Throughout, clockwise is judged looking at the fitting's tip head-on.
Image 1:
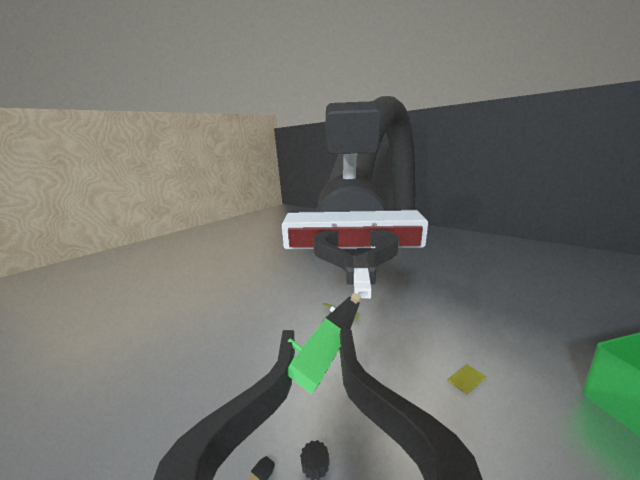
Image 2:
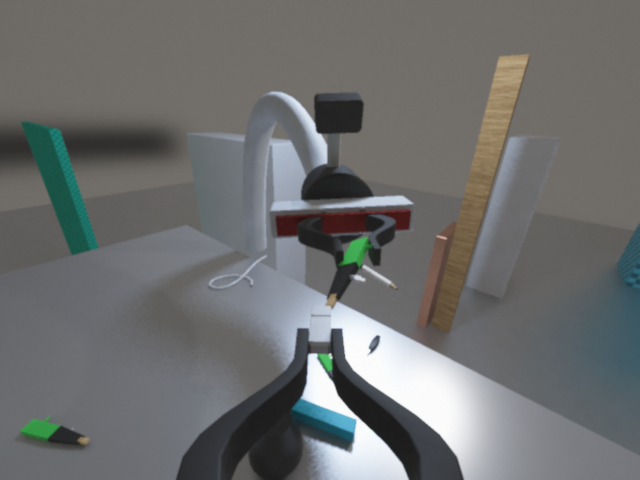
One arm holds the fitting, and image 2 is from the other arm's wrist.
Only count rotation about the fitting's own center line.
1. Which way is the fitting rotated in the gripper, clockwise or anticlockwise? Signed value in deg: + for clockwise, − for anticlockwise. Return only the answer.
-27
